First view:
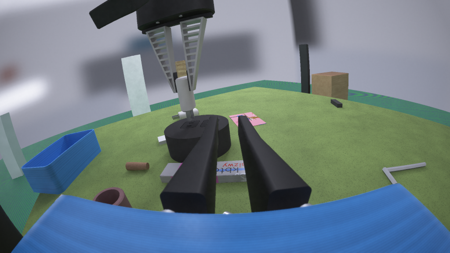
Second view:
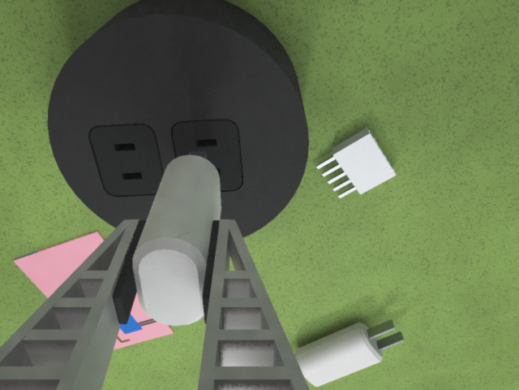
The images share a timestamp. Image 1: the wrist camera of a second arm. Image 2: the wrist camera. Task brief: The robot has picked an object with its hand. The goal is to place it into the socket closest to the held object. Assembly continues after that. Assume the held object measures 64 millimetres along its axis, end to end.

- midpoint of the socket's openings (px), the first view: (190, 124)
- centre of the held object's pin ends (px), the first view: (191, 119)
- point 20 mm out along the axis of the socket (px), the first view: (187, 111)
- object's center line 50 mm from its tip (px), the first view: (184, 87)
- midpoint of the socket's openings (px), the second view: (208, 157)
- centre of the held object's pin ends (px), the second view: (199, 168)
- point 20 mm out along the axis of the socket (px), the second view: (202, 186)
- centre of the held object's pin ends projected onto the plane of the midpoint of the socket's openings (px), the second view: (201, 158)
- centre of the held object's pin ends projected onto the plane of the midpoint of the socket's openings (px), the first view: (191, 124)
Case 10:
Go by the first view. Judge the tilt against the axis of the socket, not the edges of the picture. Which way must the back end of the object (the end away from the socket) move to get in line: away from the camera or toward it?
Away from the camera
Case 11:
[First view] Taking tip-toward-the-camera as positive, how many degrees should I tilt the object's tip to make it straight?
2 degrees
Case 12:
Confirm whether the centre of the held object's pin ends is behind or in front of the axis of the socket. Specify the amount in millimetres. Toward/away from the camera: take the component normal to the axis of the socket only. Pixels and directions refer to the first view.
in front, 0.7 mm
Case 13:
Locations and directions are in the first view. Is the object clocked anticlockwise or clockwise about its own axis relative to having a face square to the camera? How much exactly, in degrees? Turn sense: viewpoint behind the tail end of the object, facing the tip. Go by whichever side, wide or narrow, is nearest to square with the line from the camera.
Unclear from this view: probably between 65° clockwise and 16° clockwise. A closer look or another angle would help.
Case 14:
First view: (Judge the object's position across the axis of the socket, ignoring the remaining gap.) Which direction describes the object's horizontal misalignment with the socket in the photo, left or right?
Right
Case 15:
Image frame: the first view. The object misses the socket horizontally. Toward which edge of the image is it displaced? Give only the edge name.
right
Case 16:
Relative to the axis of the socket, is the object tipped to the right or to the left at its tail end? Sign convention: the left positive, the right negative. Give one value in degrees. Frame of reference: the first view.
1
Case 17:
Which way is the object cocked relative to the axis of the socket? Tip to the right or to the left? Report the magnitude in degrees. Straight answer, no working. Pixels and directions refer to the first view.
right, 1°
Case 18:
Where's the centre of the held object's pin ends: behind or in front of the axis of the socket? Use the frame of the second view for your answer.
behind
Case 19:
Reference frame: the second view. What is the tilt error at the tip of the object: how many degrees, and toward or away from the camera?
3° away from the camera
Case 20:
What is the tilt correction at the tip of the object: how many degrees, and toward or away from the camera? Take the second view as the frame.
3° toward the camera
